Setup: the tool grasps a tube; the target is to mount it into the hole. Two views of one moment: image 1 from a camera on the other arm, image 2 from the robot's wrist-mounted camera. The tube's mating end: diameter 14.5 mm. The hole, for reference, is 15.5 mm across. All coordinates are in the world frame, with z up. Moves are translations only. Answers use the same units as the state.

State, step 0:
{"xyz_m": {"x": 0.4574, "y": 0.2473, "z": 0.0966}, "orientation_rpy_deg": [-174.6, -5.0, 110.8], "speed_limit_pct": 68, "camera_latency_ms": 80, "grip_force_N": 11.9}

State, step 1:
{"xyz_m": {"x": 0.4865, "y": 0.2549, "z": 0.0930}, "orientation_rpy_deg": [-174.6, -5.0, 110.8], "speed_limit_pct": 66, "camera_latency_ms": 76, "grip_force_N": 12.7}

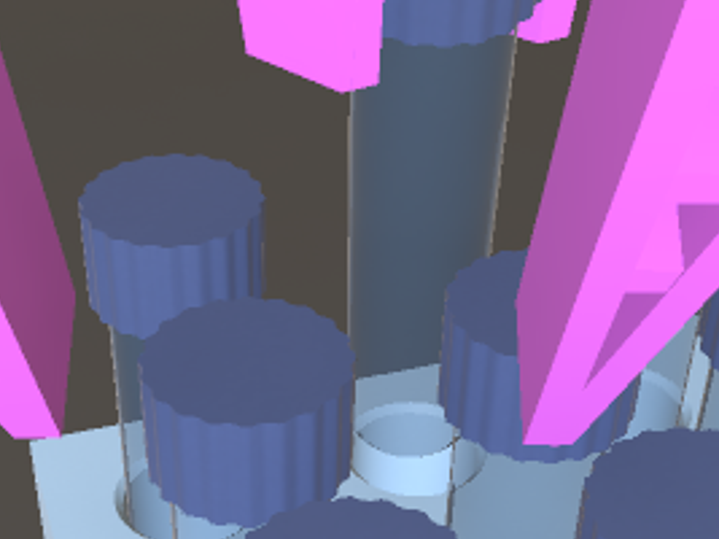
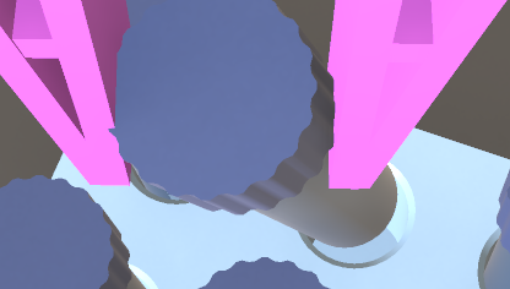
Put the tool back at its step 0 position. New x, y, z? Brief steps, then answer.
Now at {"x": 0.4865, "y": 0.2549, "z": 0.0930}
Move by {"x": -0.0291, "y": -0.0076, "z": 0.0036}
x: 0.4865 - 0.0291 = 0.4574
y: 0.2549 - 0.0076 = 0.2473
z: 0.0930 + 0.0036 = 0.0966
Final answer: {"x": 0.4574, "y": 0.2473, "z": 0.0966}

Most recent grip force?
12.7 N

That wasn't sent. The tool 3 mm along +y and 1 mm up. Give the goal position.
{"x": 0.4865, "y": 0.2579, "z": 0.0940}
